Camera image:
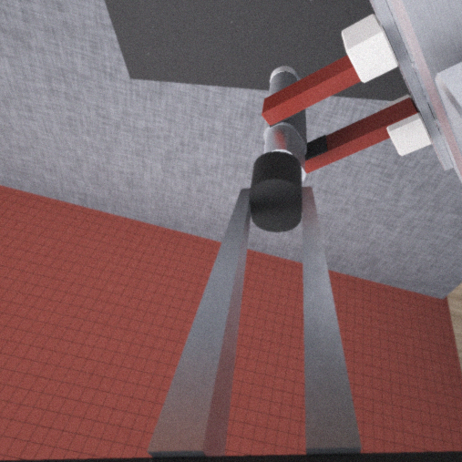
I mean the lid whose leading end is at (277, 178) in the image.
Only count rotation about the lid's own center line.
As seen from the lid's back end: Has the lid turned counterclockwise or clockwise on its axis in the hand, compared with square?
clockwise
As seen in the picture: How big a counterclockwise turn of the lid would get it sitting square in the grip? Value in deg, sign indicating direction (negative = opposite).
2
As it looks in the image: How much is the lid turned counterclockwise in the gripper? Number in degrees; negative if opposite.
-2
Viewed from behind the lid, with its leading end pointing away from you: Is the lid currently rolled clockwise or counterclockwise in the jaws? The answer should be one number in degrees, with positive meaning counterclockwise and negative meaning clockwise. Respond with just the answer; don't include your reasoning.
-2
